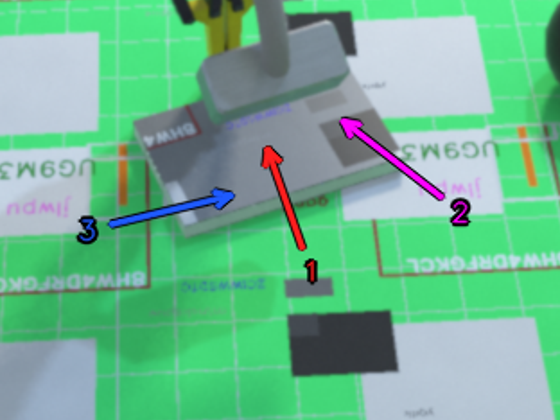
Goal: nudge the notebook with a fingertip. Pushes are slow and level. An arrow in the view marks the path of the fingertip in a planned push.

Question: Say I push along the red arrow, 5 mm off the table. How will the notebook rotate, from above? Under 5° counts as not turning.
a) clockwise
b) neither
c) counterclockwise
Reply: b
